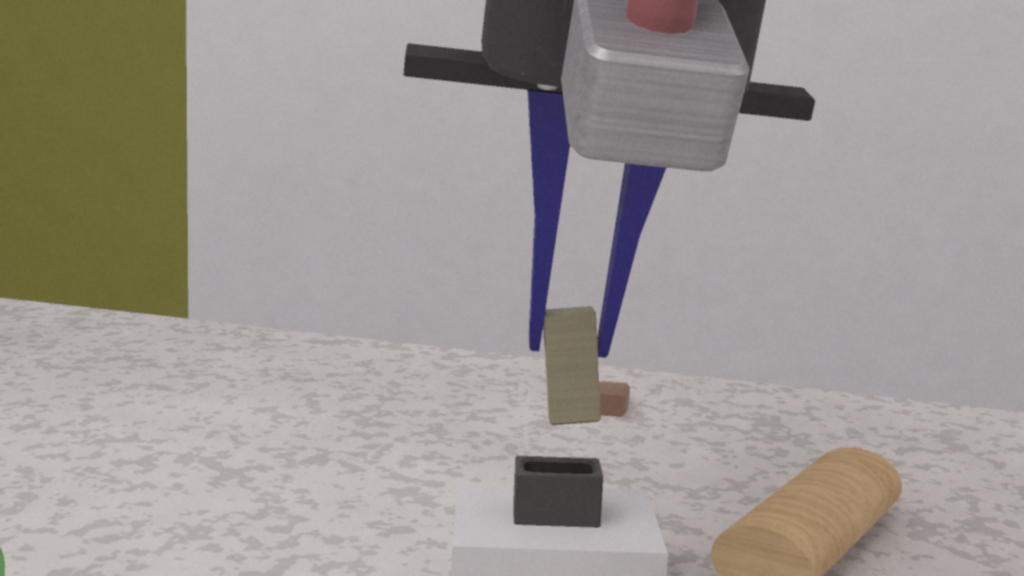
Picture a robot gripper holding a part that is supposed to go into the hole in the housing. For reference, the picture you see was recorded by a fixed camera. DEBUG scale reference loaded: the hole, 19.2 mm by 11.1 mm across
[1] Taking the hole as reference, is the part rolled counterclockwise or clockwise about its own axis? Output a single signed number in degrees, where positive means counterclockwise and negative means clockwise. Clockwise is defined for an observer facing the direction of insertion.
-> 3
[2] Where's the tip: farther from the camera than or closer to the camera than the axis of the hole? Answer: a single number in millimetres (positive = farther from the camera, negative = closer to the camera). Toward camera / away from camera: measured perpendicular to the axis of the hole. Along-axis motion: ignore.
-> 0.4
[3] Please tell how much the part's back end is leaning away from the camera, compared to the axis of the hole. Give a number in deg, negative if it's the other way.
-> -3
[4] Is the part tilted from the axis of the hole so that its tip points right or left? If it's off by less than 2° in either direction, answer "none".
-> right
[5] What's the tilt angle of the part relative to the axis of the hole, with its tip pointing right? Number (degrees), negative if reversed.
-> 6
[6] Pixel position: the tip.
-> (574, 421)
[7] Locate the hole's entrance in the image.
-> (558, 465)
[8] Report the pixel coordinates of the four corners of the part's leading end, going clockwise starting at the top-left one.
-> (551, 420), (596, 416), (598, 422), (552, 425)
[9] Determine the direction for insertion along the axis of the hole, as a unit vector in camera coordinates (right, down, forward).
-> [-0.04, 0.98, 0.19]
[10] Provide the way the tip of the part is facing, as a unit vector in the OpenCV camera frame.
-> [0.06, 0.97, 0.23]
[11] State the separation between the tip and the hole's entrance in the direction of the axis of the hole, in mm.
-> 12.9 mm
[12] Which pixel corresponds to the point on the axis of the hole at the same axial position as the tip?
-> (560, 420)
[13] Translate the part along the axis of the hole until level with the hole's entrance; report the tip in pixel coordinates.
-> (572, 465)
